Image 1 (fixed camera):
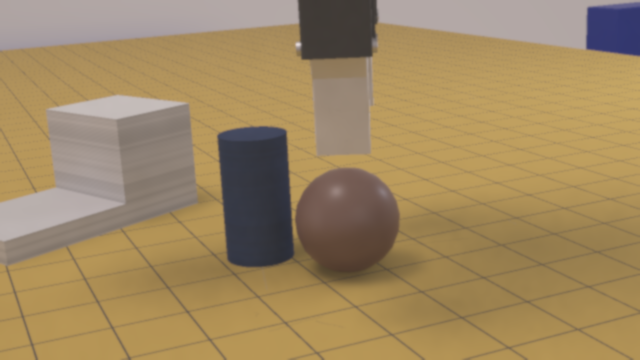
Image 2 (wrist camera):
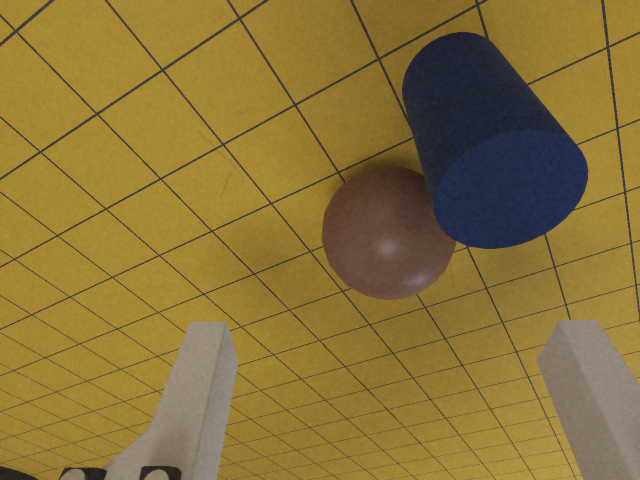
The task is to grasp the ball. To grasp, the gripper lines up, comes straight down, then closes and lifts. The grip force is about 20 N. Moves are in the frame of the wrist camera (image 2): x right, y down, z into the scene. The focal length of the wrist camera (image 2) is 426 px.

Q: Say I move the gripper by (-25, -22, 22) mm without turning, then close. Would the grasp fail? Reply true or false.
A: true
